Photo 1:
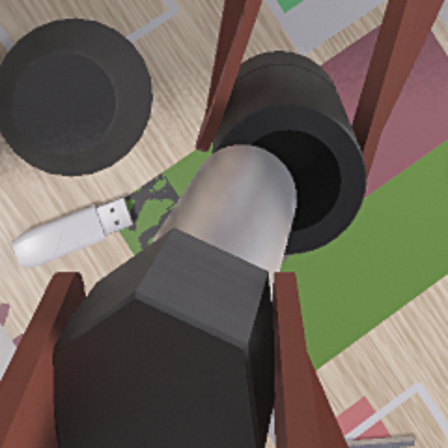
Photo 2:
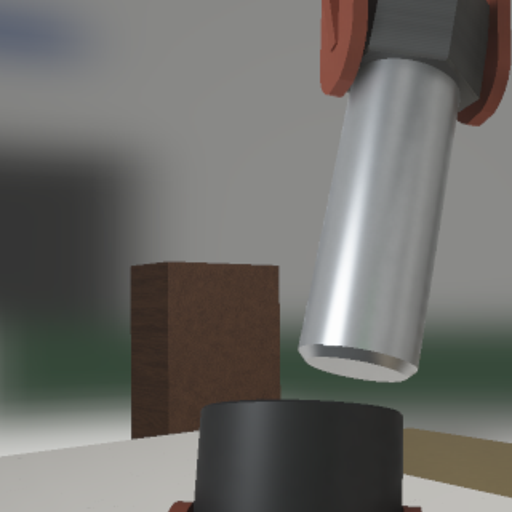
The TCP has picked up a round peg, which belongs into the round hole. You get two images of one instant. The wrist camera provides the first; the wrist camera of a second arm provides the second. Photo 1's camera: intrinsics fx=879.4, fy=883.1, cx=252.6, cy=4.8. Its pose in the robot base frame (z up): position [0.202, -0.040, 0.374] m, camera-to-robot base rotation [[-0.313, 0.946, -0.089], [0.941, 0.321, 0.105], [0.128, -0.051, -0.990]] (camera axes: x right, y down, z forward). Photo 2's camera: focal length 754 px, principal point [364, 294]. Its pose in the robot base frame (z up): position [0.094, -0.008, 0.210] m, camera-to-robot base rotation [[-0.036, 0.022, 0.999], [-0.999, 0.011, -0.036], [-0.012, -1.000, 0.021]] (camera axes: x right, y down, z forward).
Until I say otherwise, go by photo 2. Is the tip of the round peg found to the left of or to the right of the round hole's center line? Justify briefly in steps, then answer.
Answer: Leading end at [356, 370], round hole at [303, 412]
Gap along the axis ≈ 7.6 mm
Pushed straight in, it lands at [354, 415]
Its miss has a component of 51.8 px to the right
Scale that way ≈ 6.06 px/mm
Offset = 51.8 / 6.06 = 8.5 mm
So: right
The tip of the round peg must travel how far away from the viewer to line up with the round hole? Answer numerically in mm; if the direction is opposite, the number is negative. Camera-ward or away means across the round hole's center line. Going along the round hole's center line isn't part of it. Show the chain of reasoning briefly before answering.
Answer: Photo 2: leading end at [356, 370], round hole at [303, 412]
Photo 1: leading end at [245, 193], round hole at [288, 181]
Let g be the gap along the axis, d the offset away from photo 2's camera, and s the offset to the right in photo 2
s ≈ 8.5 mm
In photo 2 it looks 7.3 mm out along the axis: 0.99 g - 0.11 d = 7.3
In photo 1 it looks 1.3 mm out along the axis: 0.36 g + 0.84 d - 0.41 s = 1.3
Solving: g = 7.6 mm, d = 2.4 mm
So: -2.4
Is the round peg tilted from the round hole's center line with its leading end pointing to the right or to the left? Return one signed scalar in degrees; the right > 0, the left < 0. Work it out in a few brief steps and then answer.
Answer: Leading end at [356, 370]
50 mm back along its center line: [402, 110]
If it were straight, that would be at [362, 105]
The difference has a component of 40.2 px to the right
At about 5.33 px/mm, that's 40.2 / 5.33 = 7.5 mm
Its rear end leans asin(7.5 / 50) = 9° that way, so its leading end points to the left
So: -9
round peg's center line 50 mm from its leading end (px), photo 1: [194, 309]
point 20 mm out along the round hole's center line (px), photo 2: [308, 293]
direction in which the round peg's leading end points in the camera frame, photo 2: [-0.17, 0.95, -0.27]
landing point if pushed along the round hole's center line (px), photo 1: [245, 179]
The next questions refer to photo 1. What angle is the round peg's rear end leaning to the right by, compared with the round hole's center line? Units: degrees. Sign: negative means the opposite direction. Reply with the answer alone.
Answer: -8
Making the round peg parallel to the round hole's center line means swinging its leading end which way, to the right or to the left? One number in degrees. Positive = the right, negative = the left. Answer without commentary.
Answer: -8
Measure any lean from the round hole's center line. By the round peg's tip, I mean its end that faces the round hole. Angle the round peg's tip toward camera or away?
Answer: toward
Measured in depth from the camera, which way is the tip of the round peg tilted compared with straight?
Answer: Away from the camera
